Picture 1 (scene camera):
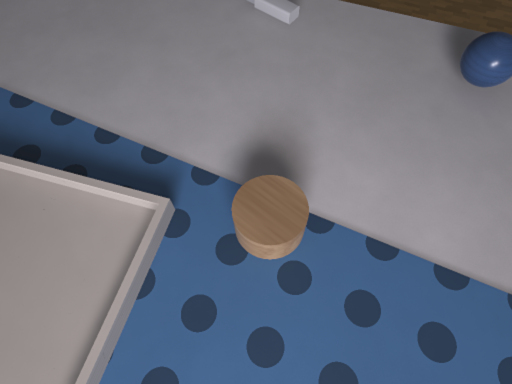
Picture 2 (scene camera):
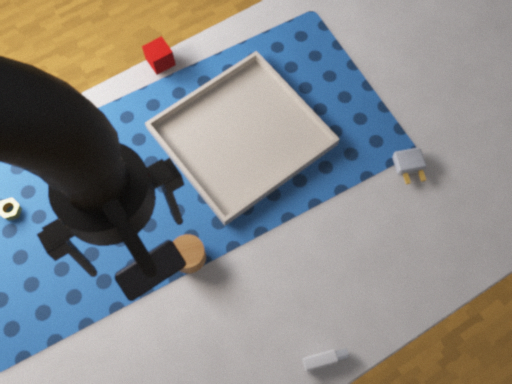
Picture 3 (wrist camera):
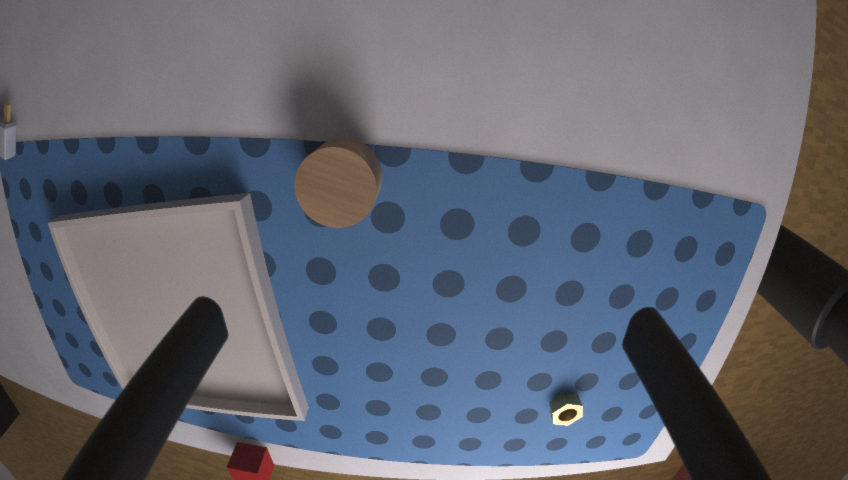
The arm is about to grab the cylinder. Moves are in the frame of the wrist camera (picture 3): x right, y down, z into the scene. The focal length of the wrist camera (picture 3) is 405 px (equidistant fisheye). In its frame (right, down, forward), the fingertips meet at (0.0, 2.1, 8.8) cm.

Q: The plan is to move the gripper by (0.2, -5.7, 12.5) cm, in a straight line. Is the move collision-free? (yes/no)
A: no

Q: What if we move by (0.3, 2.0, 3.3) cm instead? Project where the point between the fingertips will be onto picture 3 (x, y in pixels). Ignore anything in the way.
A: (433, 370)

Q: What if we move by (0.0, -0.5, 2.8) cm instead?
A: (425, 295)

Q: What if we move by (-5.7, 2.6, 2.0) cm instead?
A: (236, 395)

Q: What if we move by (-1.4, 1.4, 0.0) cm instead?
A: (363, 391)

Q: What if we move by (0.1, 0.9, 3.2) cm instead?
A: (429, 338)

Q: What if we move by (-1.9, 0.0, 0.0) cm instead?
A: (342, 331)

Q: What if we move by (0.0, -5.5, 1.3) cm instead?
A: (425, 104)

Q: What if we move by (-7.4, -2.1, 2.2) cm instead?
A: (185, 238)
